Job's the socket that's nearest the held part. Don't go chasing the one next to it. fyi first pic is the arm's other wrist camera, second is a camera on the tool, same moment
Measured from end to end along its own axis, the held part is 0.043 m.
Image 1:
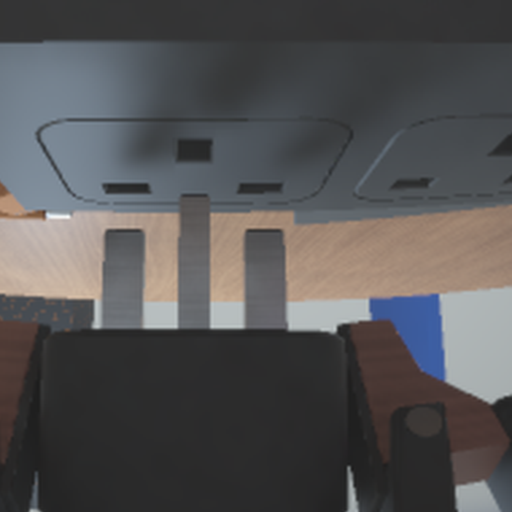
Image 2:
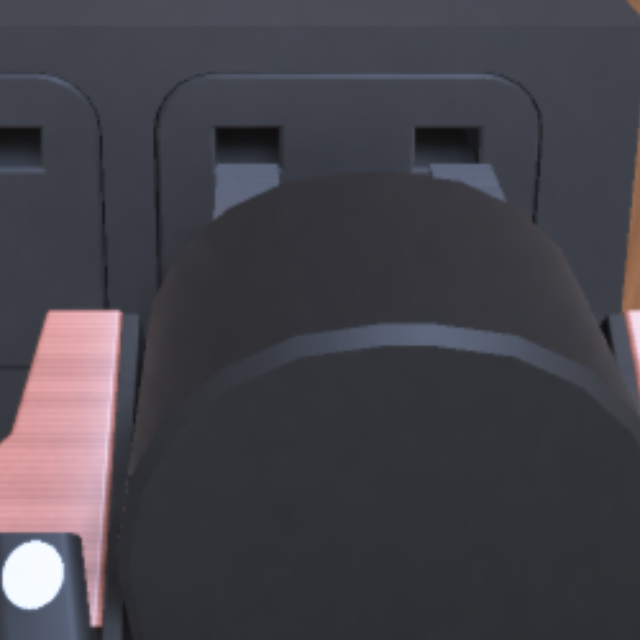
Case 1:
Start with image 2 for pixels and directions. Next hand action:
It's lined up and straight, so push it straight in.
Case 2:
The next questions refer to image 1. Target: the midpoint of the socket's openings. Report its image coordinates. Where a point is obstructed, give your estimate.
[194, 169]
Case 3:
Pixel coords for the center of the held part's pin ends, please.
[194, 216]
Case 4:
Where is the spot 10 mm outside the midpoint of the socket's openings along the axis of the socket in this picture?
[194, 234]
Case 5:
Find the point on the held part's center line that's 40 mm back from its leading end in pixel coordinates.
[193, 494]
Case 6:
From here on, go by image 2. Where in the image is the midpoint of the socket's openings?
[345, 226]
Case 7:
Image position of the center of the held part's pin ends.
[350, 259]
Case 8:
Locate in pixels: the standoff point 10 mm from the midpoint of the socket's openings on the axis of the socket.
[352, 274]
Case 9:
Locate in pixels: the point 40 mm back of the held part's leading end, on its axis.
[393, 542]
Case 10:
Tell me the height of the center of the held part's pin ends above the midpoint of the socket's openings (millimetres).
7.2 mm
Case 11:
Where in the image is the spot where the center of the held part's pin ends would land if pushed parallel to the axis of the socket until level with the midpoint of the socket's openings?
[345, 225]
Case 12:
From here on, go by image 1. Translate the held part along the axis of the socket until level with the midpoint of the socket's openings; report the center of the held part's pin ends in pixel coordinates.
[194, 169]
